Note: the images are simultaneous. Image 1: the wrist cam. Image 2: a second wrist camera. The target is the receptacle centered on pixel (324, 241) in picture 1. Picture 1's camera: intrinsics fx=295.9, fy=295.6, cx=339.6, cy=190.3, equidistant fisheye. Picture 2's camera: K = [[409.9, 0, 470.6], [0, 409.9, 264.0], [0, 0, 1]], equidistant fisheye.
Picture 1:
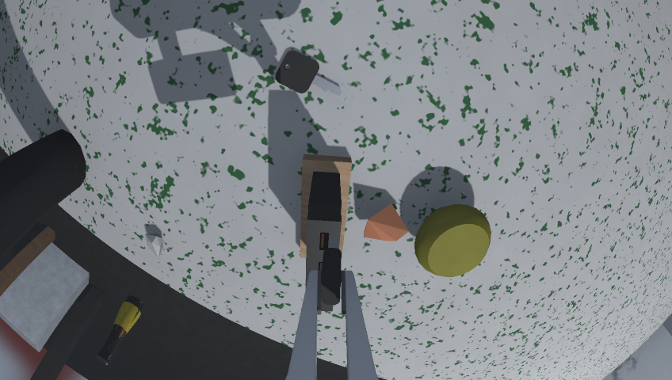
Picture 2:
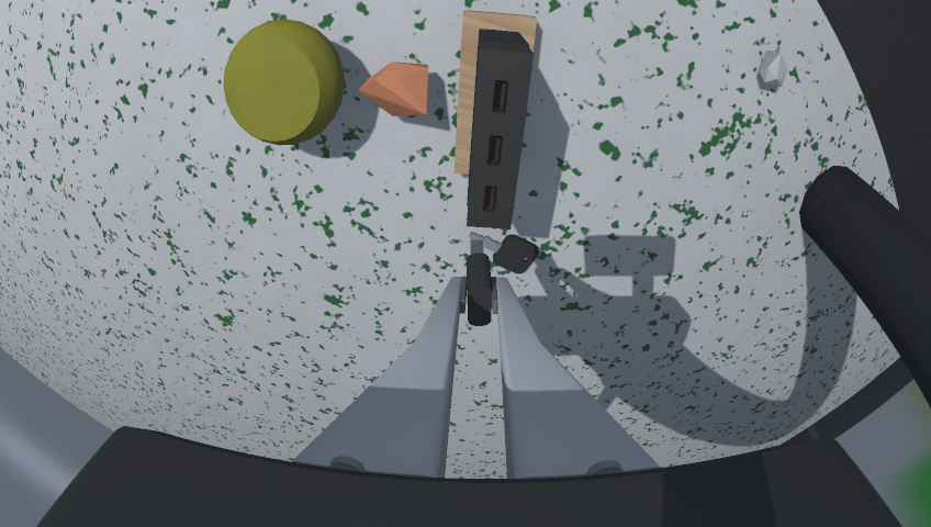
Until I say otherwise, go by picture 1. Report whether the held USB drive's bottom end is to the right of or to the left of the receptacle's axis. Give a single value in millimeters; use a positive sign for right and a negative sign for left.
5.0
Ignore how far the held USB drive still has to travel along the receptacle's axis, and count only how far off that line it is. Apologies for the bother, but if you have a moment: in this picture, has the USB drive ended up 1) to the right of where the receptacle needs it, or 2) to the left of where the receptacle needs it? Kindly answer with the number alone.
1
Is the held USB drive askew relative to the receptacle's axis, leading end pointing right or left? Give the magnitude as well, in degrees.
2.8° right
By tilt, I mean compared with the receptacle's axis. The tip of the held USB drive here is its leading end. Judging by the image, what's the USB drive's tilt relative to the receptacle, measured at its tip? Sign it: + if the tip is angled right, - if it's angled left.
2.8°
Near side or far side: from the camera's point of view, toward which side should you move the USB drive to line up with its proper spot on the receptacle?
Far side
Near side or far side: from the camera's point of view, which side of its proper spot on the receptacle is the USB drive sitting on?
Near side
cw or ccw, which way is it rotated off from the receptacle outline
ccw
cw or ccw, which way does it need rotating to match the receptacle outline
cw
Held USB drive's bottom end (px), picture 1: [333, 248]
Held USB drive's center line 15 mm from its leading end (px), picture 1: [332, 267]
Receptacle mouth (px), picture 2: [490, 199]
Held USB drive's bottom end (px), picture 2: [476, 252]
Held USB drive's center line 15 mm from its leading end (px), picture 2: [478, 278]
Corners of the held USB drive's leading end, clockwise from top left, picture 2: [470, 239], [482, 239], [482, 264], [470, 264]
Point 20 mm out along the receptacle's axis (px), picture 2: [491, 226]
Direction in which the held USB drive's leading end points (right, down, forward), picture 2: [-0.02, -0.64, 0.77]
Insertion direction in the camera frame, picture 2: [0.02, -0.62, 0.78]
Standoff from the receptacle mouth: 21.0 mm
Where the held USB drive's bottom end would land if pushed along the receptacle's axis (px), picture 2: [477, 222]
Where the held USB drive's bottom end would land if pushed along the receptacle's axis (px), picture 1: [333, 224]
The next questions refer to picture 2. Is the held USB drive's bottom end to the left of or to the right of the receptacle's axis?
Left
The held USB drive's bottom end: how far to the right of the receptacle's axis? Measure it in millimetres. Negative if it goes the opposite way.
-5.4
